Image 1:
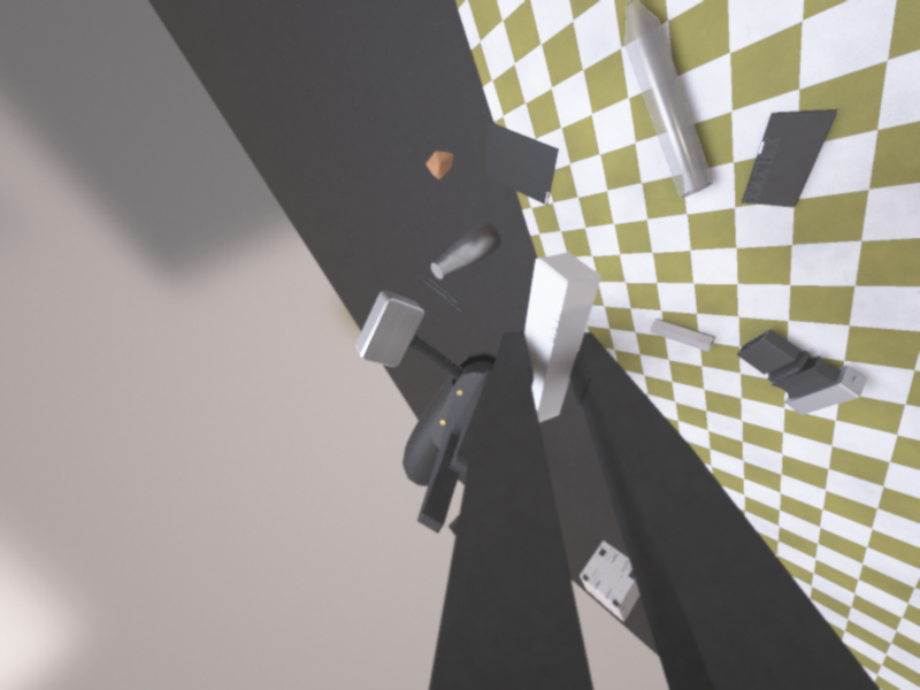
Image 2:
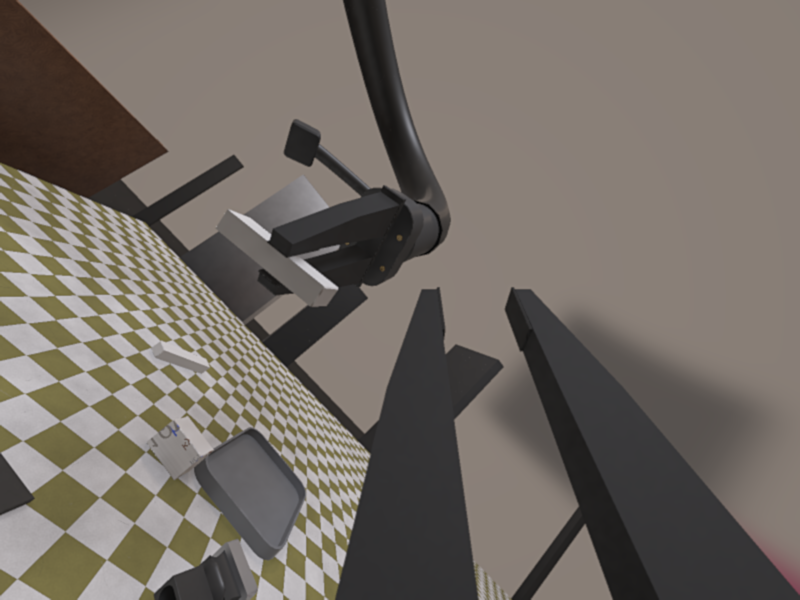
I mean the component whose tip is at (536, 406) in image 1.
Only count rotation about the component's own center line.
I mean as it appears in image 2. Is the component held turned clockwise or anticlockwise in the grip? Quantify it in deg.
Clockwise, 23°
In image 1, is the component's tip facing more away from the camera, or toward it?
Away
